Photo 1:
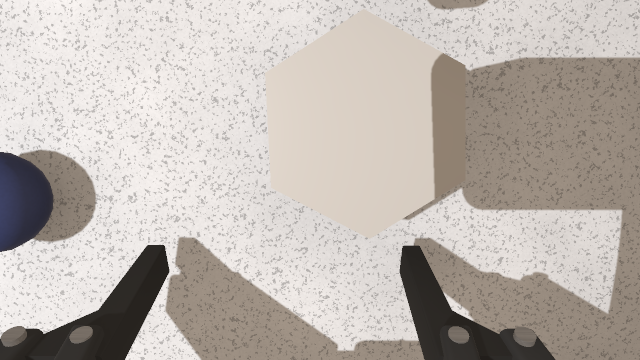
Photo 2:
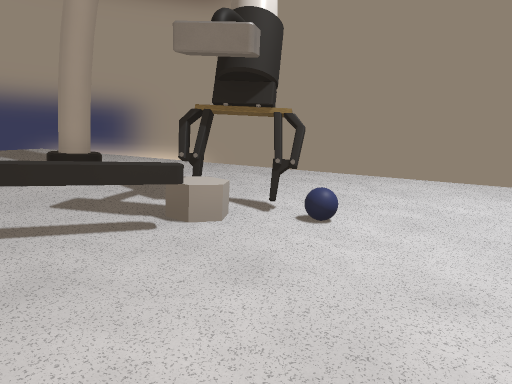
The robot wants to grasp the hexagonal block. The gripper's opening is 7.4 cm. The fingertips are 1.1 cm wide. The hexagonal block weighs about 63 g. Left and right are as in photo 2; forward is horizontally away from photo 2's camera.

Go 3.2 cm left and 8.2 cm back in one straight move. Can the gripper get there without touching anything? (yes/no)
no
